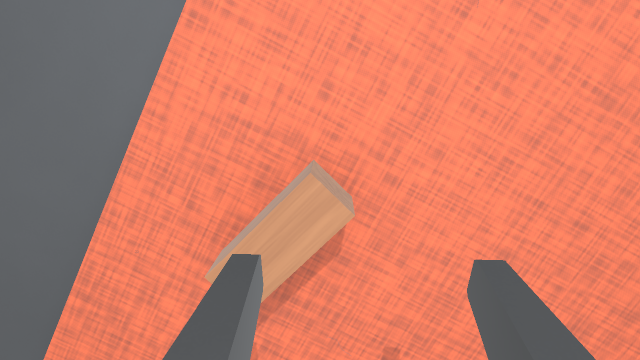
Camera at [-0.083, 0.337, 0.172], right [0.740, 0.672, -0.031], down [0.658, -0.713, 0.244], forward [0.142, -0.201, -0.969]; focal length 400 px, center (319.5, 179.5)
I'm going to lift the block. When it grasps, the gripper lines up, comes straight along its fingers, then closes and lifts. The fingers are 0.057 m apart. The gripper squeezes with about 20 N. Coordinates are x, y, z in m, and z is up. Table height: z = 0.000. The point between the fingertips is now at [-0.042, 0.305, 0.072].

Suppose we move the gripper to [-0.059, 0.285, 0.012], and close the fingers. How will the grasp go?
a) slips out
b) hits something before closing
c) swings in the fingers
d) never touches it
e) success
e

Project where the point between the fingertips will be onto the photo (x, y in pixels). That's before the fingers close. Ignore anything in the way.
[291, 212]

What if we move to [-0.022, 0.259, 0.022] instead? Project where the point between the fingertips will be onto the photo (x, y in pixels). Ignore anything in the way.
[314, 318]

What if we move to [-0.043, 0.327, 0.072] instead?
[418, 212]
